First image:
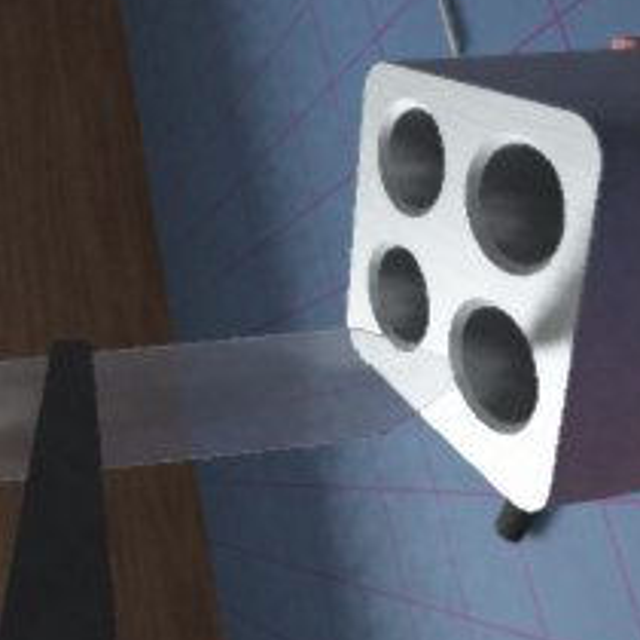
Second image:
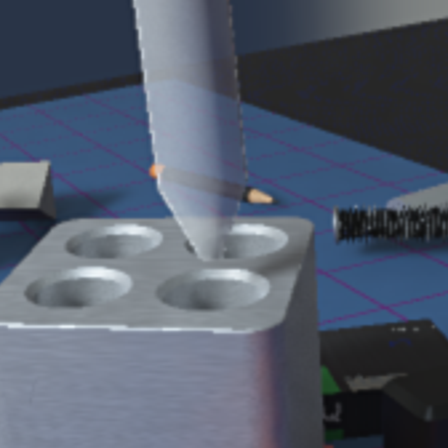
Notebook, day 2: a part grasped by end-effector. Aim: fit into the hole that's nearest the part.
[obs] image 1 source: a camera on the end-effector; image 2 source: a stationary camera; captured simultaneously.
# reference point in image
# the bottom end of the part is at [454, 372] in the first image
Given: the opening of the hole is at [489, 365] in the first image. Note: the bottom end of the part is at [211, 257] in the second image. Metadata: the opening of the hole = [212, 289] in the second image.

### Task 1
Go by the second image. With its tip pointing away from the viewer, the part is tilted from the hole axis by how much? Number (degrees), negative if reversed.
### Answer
-0.7
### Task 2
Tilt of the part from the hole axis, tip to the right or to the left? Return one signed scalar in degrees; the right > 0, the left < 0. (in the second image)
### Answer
2.1
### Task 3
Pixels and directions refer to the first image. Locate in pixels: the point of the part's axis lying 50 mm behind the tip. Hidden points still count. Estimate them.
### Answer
[224, 396]
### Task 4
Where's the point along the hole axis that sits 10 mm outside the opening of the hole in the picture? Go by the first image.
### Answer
[447, 371]
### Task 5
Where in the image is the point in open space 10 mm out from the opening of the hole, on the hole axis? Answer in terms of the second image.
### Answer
[209, 252]
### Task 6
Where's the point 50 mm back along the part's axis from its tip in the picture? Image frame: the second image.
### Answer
[188, 60]
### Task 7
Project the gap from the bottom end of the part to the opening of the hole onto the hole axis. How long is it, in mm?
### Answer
9 mm
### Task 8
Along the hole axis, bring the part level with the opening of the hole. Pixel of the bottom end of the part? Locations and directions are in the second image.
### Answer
[213, 289]
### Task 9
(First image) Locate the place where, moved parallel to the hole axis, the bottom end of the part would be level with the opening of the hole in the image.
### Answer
[490, 367]
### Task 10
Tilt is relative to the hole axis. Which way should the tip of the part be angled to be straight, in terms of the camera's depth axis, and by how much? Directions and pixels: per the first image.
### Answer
Away from the camera, 1.7°
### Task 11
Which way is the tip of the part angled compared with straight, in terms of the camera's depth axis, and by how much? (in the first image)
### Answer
Toward the camera, 1.7°
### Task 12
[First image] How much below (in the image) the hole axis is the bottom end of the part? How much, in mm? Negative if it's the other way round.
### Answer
0
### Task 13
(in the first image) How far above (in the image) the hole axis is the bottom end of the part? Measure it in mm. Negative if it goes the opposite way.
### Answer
0
